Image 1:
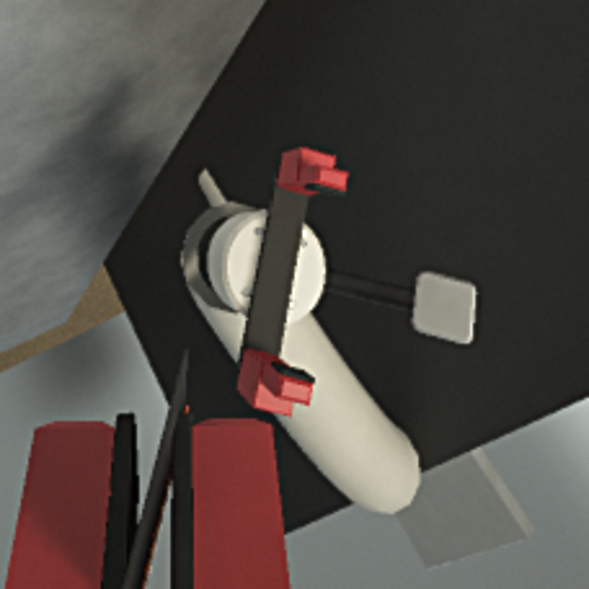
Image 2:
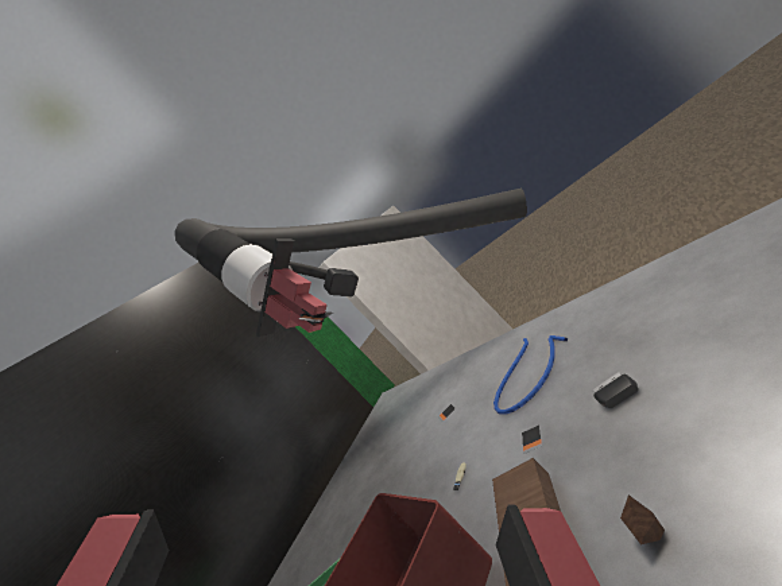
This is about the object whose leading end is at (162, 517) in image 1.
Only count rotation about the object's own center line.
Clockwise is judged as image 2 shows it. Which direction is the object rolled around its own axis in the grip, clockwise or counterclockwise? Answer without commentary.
Counterclockwise
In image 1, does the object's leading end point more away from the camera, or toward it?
Away
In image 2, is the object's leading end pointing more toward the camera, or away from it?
Toward
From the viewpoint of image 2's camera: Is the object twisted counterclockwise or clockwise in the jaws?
Counterclockwise
